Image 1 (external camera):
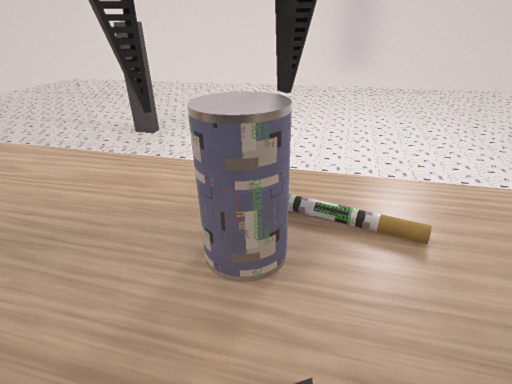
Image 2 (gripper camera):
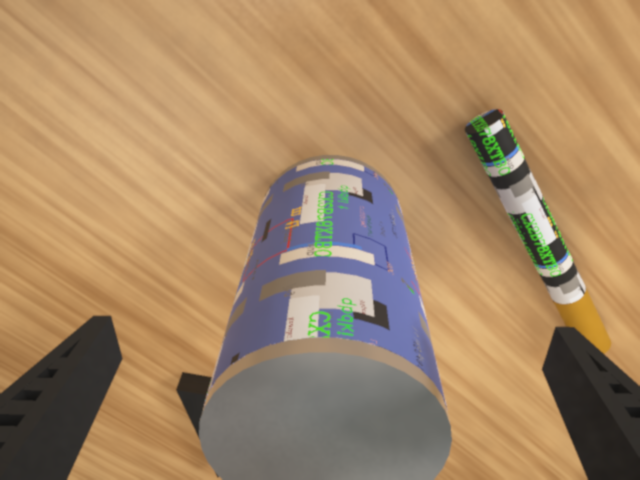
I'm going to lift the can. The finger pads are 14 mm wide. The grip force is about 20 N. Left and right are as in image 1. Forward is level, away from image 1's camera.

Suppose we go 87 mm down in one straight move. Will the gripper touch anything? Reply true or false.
true
